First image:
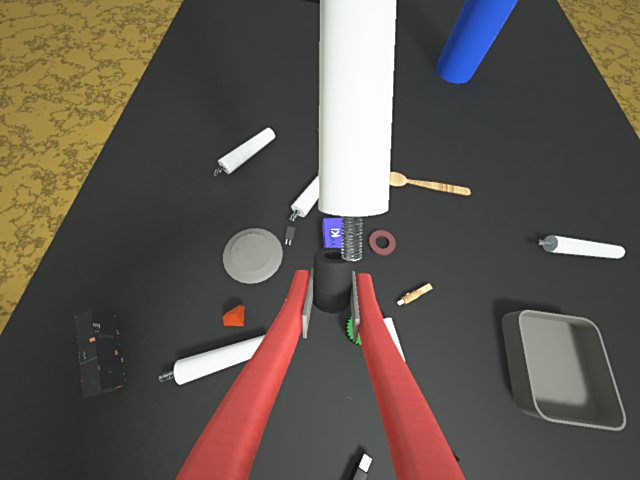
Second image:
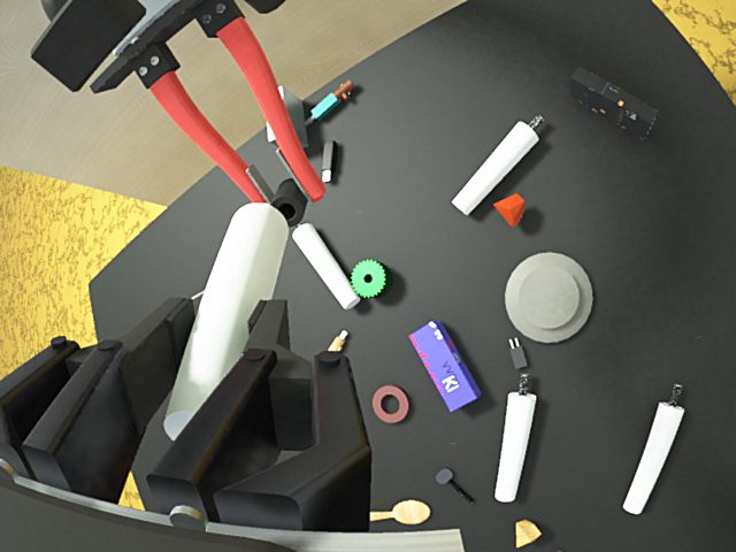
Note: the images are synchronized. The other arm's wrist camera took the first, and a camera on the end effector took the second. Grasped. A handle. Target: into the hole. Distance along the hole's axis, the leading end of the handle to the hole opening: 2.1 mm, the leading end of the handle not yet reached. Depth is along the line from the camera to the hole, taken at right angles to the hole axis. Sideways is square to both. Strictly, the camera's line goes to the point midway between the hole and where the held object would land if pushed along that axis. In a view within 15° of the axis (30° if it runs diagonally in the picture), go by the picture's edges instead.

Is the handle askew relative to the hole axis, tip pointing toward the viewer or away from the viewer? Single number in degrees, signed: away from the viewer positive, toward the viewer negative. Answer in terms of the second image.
1.4
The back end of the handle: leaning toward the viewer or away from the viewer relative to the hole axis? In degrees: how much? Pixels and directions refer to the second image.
Toward, 1.4°
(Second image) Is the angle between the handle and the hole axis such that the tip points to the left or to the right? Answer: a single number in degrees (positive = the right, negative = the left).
-2.8
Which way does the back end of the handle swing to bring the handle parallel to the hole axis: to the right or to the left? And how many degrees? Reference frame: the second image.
Left, 2.8°
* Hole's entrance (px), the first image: (333, 254)
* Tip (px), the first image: (351, 257)
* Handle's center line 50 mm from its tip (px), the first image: (354, 113)
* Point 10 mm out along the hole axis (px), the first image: (334, 231)
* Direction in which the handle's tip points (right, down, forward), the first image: [0.02, 0.94, 0.33]
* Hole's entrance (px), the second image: (286, 211)
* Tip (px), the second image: (266, 210)
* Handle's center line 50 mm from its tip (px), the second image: (246, 269)
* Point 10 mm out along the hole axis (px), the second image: (282, 221)
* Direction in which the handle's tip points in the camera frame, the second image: [-0.07, -0.56, 0.83]
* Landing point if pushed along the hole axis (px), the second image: (267, 208)
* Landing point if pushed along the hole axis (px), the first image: (351, 261)
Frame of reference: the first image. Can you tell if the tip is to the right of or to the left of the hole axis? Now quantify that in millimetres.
Right, 7 mm
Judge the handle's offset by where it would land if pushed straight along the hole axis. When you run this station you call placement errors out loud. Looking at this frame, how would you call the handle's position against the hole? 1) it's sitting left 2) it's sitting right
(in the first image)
2
